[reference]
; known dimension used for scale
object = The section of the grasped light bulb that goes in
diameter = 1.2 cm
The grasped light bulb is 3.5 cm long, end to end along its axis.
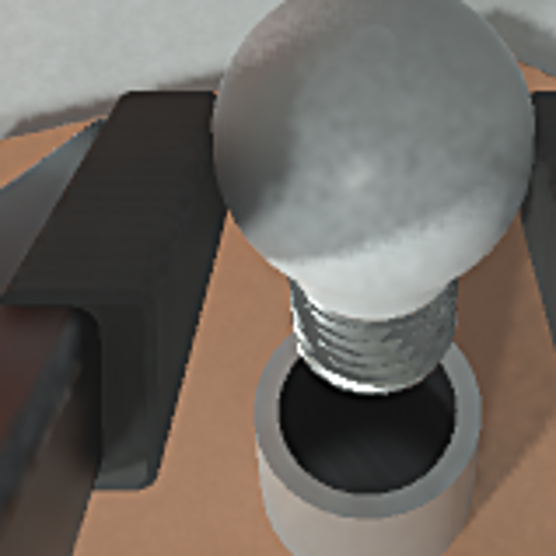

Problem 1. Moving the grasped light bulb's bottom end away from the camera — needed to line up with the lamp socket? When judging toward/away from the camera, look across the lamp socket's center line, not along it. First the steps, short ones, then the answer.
Lower end at (373, 320), lamp socket at (367, 408)
Gap along the axis ≈ 8.3 mm
Pushed straight in, it lands at (373, 371)
Its miss has a component of 37.3 px away from the camera
Scale that way ≈ 12.49 px/mm
Offset = 37.3 / 12.49 = 3.0 mm
Answer: No
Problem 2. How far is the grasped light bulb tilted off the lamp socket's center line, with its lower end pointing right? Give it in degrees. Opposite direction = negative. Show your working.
Lower end at (373, 320)
30 mm back along its center line: (373, 90)
If it were straight, that would be at (373, 90)
The difference has a component of 0.4 px left
At about 16.76 px/mm, that's 0.4 / 16.76 = 0.0 mm
Its top leans asin(0.0 / 30) = 0° that way
Answer: 0
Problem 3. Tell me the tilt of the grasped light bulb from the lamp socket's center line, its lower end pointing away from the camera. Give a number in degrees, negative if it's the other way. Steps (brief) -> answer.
Lower end at (373, 320)
30 mm back along its center line: (373, 90)
If it were straight, that would be at (373, 90)
The difference has a component of 0.0 px away from the camera
At about 14.04 px/mm, that's 0.0 / 14.04 = 0.0 mm
Its top leans asin(0.0 / 30) = 0° that way
Answer: 0
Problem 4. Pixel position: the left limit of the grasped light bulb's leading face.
(293, 321)
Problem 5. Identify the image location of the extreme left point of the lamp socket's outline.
(277, 409)
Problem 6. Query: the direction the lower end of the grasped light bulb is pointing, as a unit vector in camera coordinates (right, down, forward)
[0.00, 0.61, 0.79]
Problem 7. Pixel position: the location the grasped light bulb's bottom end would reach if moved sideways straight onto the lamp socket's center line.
(367, 359)
